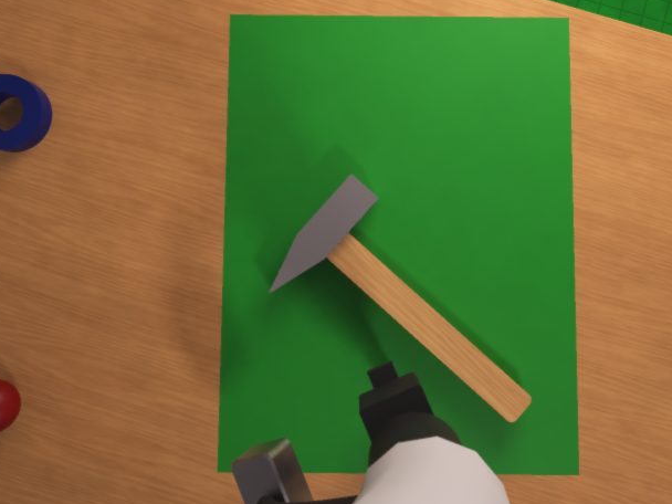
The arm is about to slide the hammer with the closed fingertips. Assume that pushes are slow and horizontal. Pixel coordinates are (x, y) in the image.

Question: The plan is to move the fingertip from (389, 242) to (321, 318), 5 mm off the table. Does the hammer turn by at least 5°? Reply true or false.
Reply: true
